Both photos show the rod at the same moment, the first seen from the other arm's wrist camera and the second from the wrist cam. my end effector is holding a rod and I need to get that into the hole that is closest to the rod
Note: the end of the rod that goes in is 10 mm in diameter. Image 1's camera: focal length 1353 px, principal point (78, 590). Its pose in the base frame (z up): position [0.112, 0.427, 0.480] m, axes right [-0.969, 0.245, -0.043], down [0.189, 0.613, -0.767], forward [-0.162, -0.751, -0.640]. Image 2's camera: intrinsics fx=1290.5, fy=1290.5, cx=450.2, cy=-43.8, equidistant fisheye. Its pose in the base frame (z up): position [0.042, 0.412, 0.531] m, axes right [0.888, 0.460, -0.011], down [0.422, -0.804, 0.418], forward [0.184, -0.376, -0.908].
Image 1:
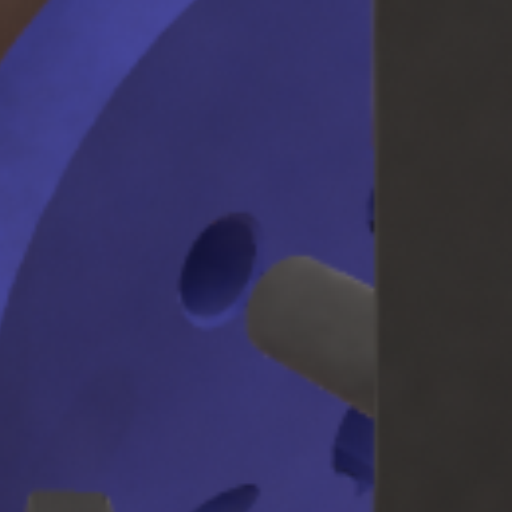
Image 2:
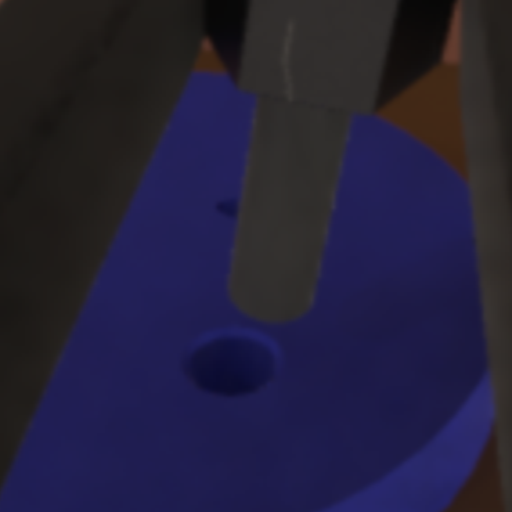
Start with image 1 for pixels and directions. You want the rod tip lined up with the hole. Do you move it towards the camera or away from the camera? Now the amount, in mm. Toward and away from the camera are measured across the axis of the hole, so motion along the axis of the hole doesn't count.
away, 6.7 mm
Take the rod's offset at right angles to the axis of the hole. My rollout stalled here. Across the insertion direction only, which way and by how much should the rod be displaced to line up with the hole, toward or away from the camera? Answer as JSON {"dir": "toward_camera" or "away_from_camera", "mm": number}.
{"dir": "away_from_camera", "mm": 6.7}
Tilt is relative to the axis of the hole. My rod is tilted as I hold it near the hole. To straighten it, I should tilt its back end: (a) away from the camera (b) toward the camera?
a
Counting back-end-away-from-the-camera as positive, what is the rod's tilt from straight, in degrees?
-10 degrees
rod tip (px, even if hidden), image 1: (279, 301)
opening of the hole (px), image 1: (223, 271)
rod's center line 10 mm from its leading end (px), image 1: (344, 336)
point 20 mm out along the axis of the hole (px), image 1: (364, 339)
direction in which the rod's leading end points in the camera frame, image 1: [-0.49, -0.48, 0.73]
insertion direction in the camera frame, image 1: [-0.63, -0.48, 0.62]
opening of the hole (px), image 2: (232, 360)
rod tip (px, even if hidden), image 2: (269, 299)
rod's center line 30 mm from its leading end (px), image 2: (306, 96)
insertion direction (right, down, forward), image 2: [-0.05, 0.91, 0.42]
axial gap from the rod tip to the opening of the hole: 13.6 mm
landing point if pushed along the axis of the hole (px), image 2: (273, 383)
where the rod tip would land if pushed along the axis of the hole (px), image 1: (185, 256)
